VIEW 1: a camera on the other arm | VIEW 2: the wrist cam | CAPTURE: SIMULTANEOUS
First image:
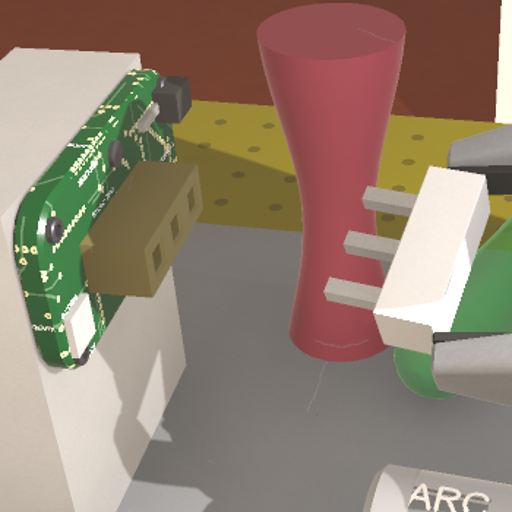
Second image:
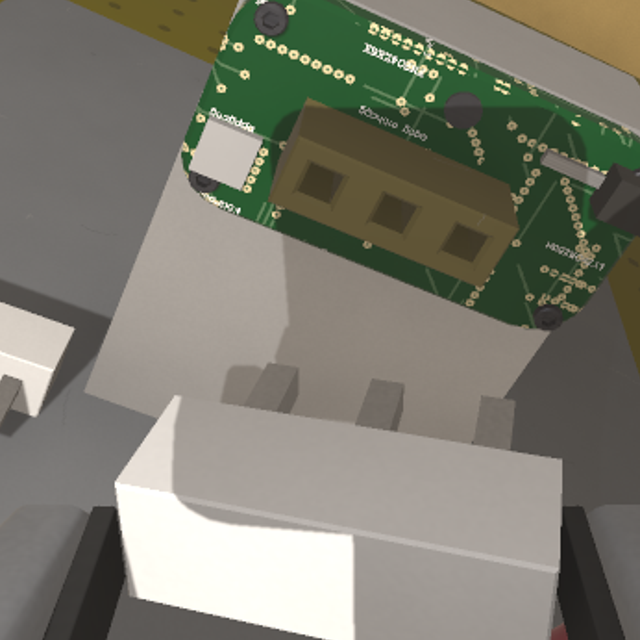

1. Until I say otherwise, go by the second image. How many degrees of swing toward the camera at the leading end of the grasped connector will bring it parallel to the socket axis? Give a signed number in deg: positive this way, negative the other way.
5.3

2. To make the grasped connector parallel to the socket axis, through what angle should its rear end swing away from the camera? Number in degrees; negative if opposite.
5.3

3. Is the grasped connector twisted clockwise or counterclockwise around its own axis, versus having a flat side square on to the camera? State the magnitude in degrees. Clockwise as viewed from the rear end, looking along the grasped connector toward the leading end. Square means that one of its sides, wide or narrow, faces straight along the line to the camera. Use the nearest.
counterclockwise, 13.7 degrees

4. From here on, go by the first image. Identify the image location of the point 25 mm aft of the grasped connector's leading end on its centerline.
[459, 264]

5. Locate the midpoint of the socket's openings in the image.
[177, 228]

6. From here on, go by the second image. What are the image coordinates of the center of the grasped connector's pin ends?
[387, 394]

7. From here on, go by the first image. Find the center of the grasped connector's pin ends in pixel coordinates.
[347, 241]

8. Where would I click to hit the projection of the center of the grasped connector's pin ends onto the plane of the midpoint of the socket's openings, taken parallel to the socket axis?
[176, 229]

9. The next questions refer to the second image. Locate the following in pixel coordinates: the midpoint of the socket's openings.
[393, 216]

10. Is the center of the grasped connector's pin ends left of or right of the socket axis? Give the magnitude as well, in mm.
left, 0.4 mm

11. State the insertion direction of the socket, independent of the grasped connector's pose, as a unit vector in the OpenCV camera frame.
[0.04, -0.46, 0.89]

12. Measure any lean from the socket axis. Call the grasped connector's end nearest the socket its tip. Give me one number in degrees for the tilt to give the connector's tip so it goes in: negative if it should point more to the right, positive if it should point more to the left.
+11.0°

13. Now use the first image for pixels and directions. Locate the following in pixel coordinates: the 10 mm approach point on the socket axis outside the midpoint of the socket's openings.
[221, 231]

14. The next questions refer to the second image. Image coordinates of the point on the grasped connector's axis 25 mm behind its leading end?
[327, 576]

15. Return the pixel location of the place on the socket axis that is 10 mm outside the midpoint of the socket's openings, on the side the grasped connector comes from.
[393, 253]

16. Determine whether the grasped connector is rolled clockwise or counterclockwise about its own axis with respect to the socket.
counterclockwise

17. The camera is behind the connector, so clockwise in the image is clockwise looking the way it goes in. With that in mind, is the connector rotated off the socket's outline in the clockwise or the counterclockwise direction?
It's rotated off in the counterclockwise direction.

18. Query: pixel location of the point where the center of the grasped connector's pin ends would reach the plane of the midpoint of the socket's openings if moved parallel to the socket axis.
[390, 215]

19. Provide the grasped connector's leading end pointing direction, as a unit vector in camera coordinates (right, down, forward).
[0.23, -0.37, 0.90]
